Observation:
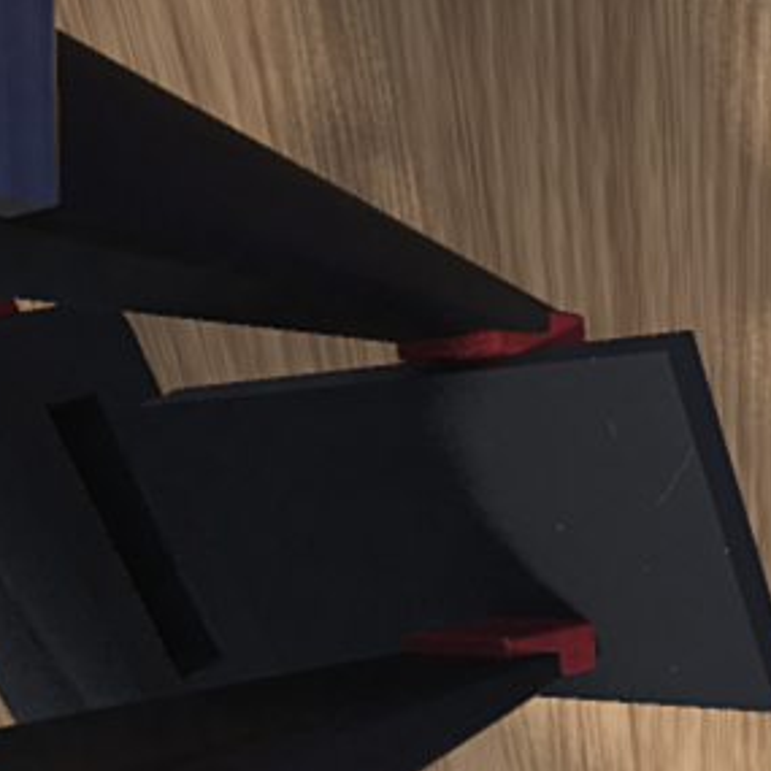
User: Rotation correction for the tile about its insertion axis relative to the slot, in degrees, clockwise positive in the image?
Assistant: +4

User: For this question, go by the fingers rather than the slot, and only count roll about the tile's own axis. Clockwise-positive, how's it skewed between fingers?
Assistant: -27°

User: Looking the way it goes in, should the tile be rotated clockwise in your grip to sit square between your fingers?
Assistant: Yes

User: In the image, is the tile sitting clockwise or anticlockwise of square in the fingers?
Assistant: anticlockwise
